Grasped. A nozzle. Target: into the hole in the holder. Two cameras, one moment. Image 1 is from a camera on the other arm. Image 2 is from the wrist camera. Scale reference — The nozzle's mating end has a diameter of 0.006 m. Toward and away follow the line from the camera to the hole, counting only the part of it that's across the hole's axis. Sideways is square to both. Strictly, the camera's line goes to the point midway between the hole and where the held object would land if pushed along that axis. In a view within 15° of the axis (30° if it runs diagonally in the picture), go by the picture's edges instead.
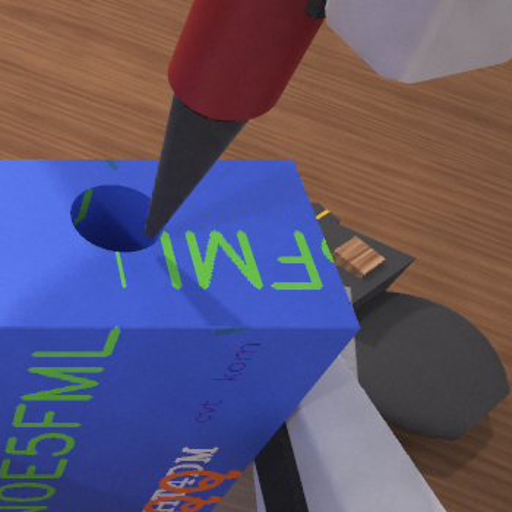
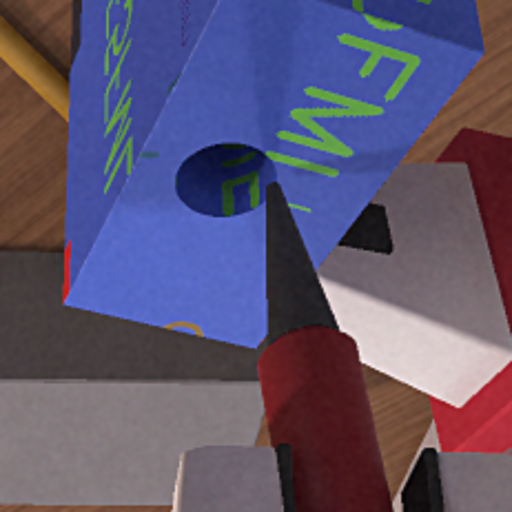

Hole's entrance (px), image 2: [225, 181]
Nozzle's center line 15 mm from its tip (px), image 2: [302, 335]
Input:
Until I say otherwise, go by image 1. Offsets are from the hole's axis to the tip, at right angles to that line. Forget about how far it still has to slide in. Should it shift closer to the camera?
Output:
No
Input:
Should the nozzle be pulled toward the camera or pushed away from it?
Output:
pushed
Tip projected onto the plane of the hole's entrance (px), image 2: [272, 174]
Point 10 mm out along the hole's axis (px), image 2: [230, 274]
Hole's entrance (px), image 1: [117, 217]
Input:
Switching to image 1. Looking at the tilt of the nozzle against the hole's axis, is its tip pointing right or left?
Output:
Left
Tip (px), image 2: [273, 187]
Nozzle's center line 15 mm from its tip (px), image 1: [212, 102]
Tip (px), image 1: [150, 232]
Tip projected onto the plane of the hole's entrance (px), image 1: [146, 244]
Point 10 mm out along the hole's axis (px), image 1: [147, 128]
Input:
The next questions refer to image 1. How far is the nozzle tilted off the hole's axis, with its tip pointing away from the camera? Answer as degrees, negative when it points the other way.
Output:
6
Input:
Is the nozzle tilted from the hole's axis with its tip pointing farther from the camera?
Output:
Yes
